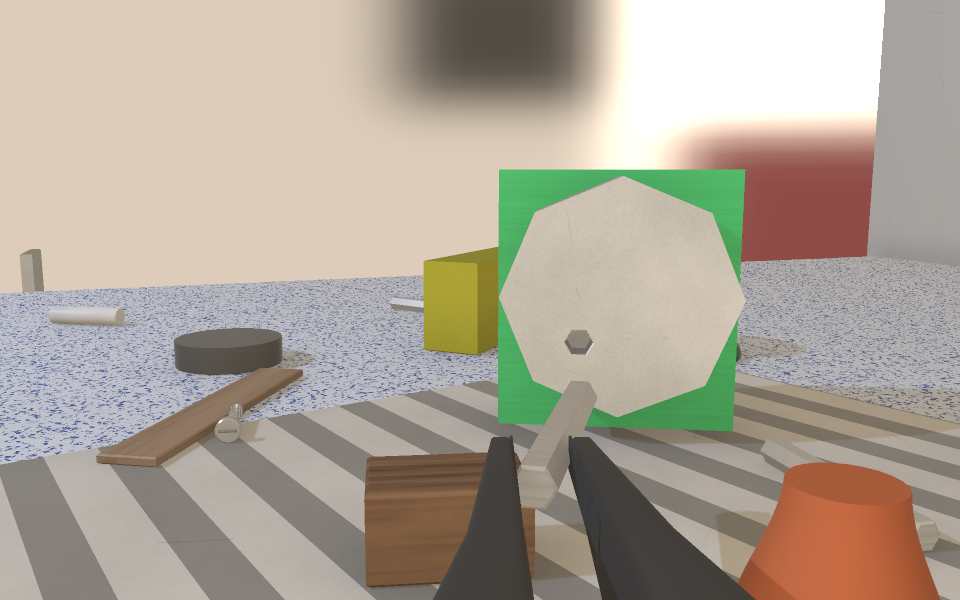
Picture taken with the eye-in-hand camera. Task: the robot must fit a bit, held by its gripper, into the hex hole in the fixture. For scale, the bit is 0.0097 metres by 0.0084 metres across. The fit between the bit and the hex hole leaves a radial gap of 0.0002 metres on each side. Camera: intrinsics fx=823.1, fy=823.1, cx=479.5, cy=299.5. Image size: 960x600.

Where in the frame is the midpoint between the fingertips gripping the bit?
(540, 451)
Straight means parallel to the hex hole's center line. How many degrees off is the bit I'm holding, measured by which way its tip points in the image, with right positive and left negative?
7°
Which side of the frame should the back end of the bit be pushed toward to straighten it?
Right
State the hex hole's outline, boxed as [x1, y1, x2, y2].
[565, 330, 592, 354]
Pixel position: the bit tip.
(580, 395)
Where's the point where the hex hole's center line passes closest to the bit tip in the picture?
(579, 395)
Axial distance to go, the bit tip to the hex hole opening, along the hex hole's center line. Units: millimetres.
Hard to tell from nearly end-on: probably 60 to 91 mm. A look from the side would help.
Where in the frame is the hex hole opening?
(578, 342)
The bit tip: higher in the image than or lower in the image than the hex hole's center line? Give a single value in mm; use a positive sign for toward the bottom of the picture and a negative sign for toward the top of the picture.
0.1
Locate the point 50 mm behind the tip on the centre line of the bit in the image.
(551, 452)
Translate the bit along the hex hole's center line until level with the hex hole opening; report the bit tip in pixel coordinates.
(579, 342)
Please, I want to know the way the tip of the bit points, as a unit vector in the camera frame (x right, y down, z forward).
[0.24, -0.13, 0.96]
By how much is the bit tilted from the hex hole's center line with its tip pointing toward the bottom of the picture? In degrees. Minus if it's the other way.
1
